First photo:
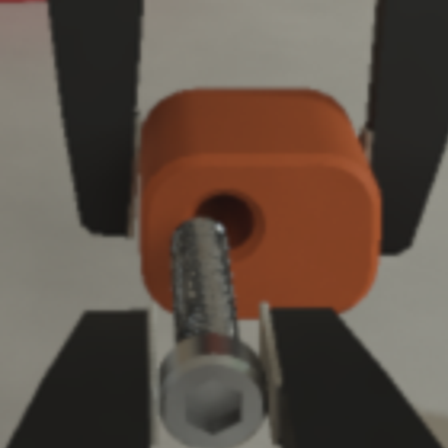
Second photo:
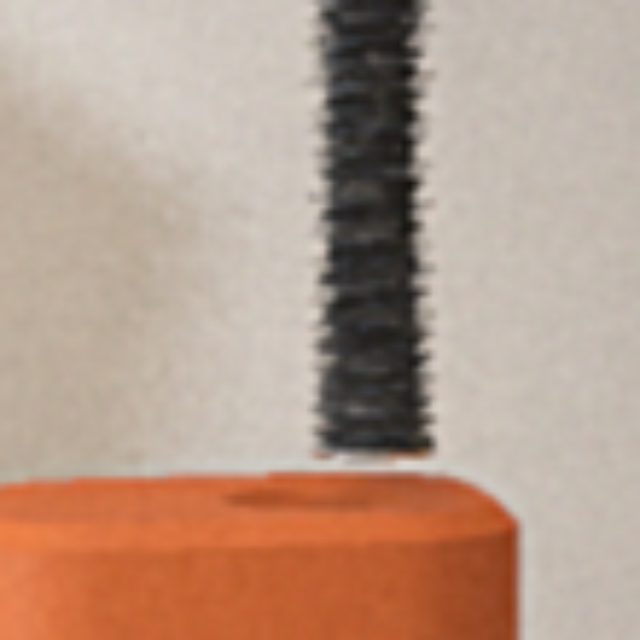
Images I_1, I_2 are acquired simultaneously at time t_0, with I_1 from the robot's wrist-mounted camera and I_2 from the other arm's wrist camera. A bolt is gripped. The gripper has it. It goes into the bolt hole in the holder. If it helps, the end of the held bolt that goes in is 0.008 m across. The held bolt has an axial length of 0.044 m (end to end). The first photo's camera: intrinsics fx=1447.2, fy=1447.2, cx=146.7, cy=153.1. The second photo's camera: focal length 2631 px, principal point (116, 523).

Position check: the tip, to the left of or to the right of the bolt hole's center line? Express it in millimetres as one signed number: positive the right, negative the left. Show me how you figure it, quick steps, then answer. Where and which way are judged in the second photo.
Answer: Tip at (373, 455), bolt hole at (317, 497)
Gap along the axis ≈ 2.3 mm
Pushed straight in, it lands at (373, 493)
Its miss has a component of 56.5 px to the right
Scale that way ≈ 16.65 px/mm
Offset = 56.5 / 16.65 = 3.4 mm
Answer: 3.4
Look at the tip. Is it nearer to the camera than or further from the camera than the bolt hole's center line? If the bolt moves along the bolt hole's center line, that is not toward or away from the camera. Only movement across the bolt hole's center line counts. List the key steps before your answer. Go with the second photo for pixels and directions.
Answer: The second photo: tip at (373, 455), bolt hole at (317, 497)
The first photo: tip at (198, 242), bolt hole at (223, 226)
Let g be the gap along the axis, d the offset away from the second photo's camera, and s the offset to the right in the second photo
s ≈ 3.4 mm
In the second photo it looks 2.5 mm out along the axis: 0.99 g + 0.12 d = 2.5
In the first photo it looks 1.7 mm out along the axis: 0.41 g + 0.87 d - 0.27 s = 1.7
Solving: g = 2.3 mm, d = 1.9 mm
Answer: further
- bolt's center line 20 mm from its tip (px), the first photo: (204, 309)
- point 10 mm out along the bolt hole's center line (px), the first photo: (228, 257)
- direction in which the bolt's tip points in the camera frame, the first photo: [-0.01, -0.36, 0.93]
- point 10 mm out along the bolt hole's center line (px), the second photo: (315, 331)
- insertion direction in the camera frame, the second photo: [0.02, 0.99, 0.13]
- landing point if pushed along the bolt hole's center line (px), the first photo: (197, 235)
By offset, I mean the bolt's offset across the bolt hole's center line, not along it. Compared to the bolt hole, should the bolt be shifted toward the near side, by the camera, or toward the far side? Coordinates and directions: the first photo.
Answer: Toward the near side, 0.9 mm.
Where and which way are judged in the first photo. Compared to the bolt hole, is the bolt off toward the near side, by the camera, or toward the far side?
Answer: Toward the far side, 0.9 mm.
